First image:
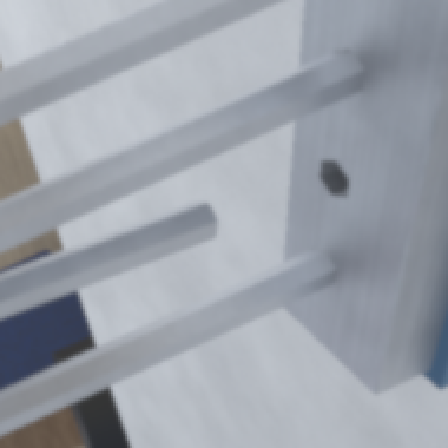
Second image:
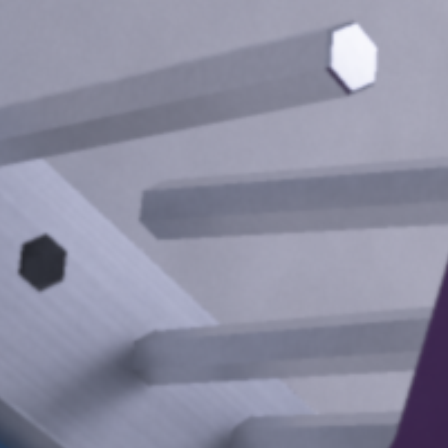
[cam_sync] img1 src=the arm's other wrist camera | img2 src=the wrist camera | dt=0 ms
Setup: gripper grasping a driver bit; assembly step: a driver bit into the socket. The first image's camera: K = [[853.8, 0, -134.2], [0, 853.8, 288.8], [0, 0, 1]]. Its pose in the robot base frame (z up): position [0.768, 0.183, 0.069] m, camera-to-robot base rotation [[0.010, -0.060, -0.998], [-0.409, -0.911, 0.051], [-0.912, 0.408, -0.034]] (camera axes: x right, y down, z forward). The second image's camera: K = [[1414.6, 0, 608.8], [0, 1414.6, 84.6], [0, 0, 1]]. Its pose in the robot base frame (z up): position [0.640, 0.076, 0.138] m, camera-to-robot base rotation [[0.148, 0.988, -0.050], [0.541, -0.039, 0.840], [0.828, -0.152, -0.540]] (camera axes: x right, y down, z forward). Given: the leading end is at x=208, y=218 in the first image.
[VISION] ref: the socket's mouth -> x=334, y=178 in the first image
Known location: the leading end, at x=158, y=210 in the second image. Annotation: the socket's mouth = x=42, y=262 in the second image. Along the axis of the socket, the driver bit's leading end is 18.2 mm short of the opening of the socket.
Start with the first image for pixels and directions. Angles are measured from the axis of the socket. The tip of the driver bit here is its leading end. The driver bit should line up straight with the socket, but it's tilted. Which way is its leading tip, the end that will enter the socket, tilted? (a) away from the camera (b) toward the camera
a
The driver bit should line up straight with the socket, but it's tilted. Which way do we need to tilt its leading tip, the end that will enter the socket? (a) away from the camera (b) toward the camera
b
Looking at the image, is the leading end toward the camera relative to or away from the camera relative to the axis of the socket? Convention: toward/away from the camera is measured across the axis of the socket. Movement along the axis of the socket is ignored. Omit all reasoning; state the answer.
away
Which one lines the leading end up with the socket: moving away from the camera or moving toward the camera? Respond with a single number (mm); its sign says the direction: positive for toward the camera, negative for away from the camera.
+3.8
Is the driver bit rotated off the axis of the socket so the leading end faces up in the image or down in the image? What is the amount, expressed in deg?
4 degrees down
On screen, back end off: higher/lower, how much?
Higher, 4°
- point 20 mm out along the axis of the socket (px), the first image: x=214, y=232
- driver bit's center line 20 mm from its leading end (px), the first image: x=89, y=262
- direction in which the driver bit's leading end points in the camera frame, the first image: [0.93, -0.34, 0.09]
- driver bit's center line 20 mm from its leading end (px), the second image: x=298, y=200
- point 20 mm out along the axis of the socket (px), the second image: x=157, y=246
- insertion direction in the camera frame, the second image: [-0.83, 0.15, 0.54]
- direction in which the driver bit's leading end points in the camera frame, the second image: [-0.87, 0.09, 0.49]
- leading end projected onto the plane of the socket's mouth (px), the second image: x=55, y=226
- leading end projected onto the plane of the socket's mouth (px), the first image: x=314, y=170
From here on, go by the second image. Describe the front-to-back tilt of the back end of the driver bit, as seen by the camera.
Leaning away from the camera
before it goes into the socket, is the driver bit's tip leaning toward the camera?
yes
